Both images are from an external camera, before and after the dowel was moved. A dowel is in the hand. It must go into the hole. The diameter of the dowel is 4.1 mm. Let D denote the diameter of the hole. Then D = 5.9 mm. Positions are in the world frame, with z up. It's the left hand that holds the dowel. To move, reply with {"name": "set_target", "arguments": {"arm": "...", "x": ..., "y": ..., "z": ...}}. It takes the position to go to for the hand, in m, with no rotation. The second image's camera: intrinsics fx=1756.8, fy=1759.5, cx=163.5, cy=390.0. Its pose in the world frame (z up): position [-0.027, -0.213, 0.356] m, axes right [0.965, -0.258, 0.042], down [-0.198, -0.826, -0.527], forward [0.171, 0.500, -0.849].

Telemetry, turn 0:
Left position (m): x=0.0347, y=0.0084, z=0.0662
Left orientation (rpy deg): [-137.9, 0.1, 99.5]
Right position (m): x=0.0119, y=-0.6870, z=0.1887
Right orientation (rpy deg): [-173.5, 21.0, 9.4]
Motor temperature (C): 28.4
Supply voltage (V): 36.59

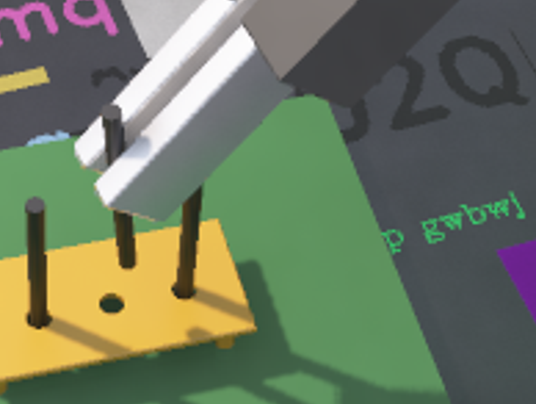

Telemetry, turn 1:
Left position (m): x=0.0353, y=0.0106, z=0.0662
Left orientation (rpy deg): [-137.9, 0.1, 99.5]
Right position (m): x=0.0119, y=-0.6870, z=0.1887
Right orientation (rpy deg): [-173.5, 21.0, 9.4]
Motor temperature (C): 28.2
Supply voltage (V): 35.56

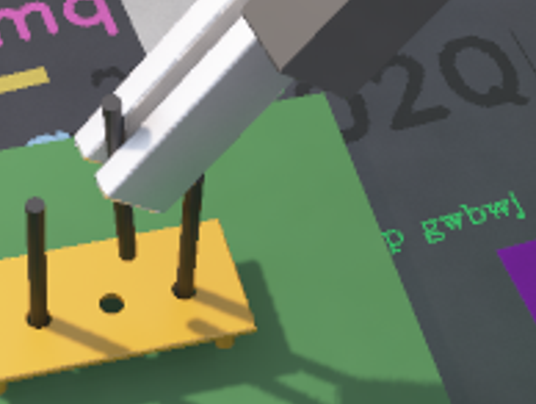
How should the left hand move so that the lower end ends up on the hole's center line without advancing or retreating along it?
{"name": "set_target", "arguments": {"arm": "left", "x": 0.0317, "y": 0.0096, "z": 0.0662}}
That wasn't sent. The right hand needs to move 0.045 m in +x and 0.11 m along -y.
{"name": "set_target", "arguments": {"arm": "right", "x": 0.0569, "y": -0.7970, "z": 0.1887}}
